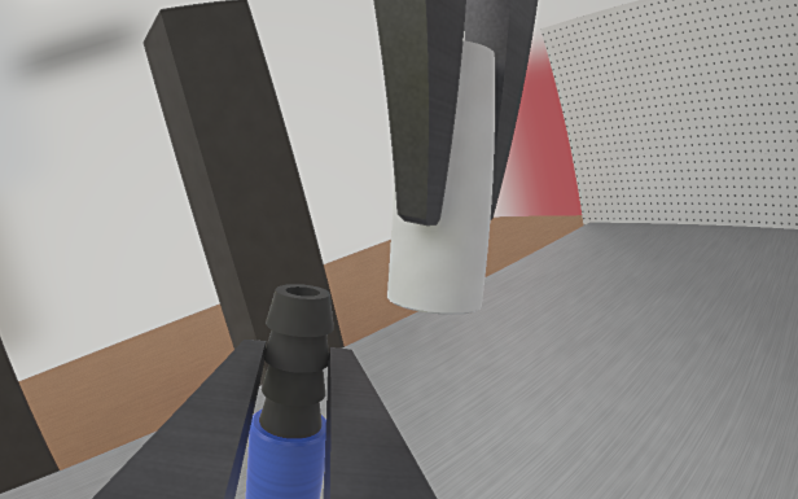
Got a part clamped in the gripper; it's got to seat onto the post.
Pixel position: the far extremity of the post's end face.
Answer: (306, 285)
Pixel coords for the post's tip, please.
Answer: (302, 291)
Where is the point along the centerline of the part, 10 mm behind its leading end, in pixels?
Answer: (439, 240)
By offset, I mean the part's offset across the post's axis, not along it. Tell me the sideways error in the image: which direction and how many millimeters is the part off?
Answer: Right, 22.8 mm
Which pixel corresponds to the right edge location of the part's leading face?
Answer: (480, 305)
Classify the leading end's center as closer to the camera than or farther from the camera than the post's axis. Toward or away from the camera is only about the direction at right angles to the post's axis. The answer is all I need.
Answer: closer
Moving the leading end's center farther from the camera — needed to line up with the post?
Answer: yes
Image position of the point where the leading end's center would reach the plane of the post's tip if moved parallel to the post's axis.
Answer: (431, 320)
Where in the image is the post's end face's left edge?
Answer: (276, 288)
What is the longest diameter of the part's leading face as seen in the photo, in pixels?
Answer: 95 px
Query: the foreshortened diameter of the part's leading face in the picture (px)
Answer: 23 px
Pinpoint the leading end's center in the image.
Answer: (434, 301)
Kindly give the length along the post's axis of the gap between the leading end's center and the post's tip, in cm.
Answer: 0.33 cm
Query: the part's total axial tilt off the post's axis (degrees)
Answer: 3°
